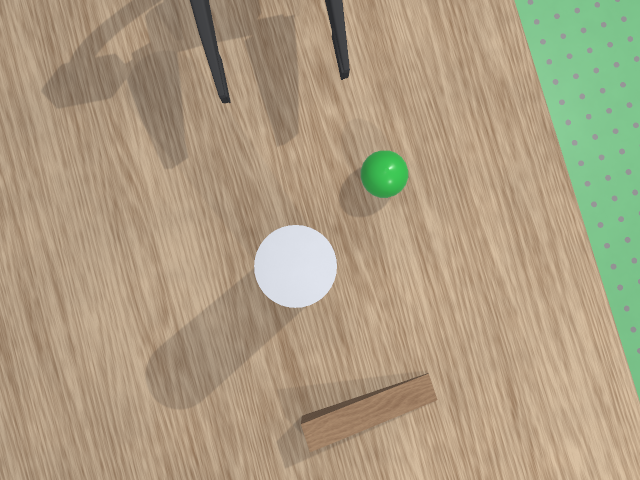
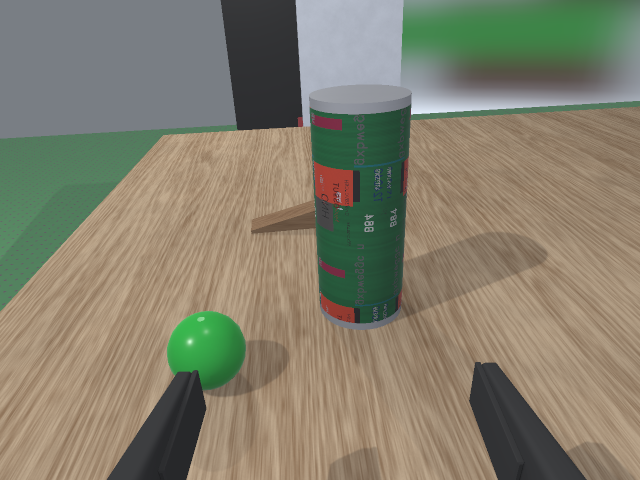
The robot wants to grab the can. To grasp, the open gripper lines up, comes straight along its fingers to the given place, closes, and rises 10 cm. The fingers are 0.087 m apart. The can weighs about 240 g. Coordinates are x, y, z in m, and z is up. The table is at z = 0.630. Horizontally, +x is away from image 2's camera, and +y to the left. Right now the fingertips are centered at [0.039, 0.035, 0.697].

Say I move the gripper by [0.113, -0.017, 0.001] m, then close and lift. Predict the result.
A finger catches its edge, and pushes it aside.

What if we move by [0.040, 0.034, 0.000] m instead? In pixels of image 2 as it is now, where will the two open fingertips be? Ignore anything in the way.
[140, 317] and [355, 310]

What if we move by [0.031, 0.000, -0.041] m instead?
[235, 402] and [438, 397]
